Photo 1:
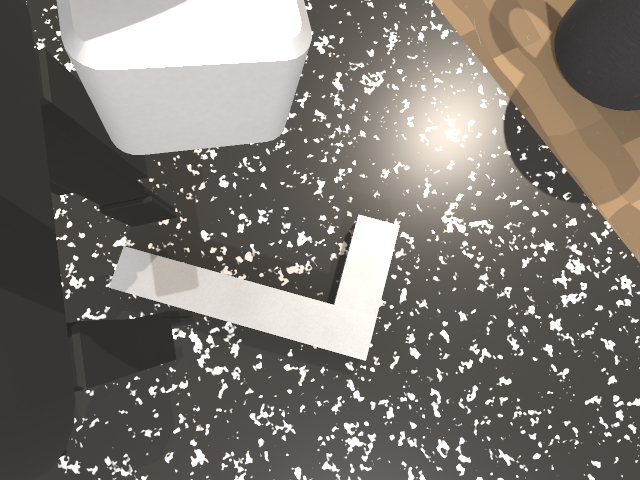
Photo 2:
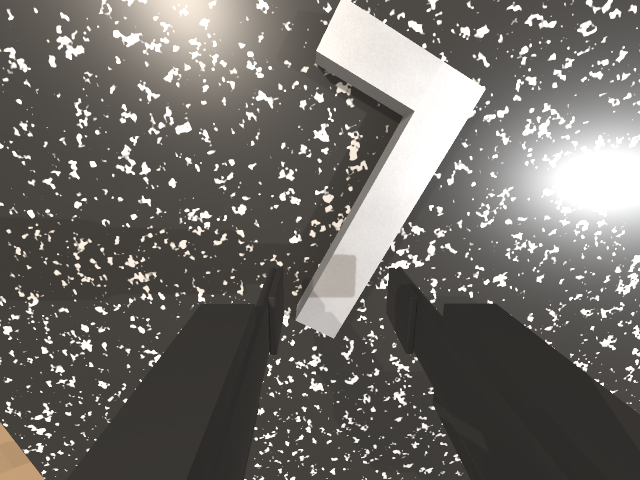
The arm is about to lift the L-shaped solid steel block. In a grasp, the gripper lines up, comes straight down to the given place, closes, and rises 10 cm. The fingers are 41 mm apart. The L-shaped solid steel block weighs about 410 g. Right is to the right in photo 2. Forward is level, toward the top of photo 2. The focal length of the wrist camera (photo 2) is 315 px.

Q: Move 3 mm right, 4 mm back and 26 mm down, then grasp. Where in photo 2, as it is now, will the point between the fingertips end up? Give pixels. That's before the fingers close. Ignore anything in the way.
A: (337, 276)

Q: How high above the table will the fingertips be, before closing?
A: 5 mm

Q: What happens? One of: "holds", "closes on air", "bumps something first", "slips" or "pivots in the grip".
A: holds
